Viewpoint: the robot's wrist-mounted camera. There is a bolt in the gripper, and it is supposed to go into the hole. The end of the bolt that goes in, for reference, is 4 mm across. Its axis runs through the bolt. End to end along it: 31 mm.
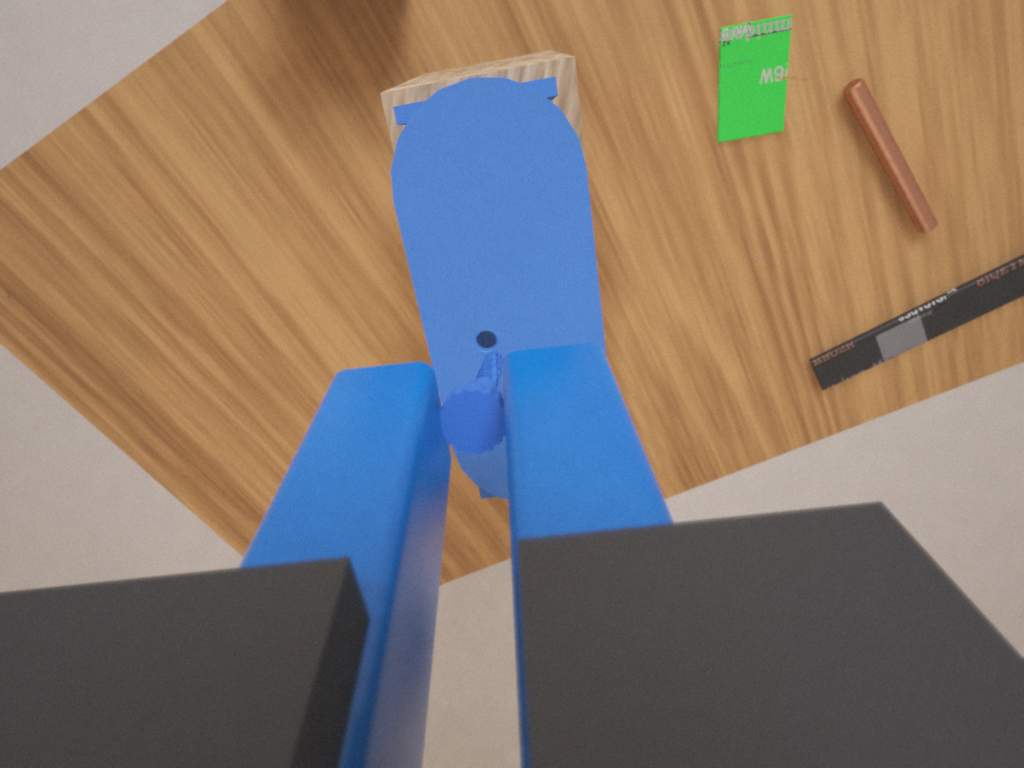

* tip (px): [494, 361]
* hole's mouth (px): [486, 341]
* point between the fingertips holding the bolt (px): [475, 409]
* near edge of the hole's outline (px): [487, 331]
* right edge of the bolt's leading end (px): [504, 362]
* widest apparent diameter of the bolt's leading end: 21 px
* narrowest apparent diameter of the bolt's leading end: 20 px
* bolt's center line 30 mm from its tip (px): [474, 419]
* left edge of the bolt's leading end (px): [483, 359]
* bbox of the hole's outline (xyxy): [475, 331, 496, 351]
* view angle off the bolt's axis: 17°
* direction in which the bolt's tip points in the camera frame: [0.06, -0.31, 0.95]

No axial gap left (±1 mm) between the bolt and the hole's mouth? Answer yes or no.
no
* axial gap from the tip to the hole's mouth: 1.1 cm
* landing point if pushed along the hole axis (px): [496, 340]
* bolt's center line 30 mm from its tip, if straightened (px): [486, 440]

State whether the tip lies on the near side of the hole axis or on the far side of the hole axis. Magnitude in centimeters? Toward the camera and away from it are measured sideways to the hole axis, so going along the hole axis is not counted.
0.0 cm

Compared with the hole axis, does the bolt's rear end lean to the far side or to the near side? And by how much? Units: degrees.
near side, 6°

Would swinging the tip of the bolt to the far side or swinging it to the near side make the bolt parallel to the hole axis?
near side
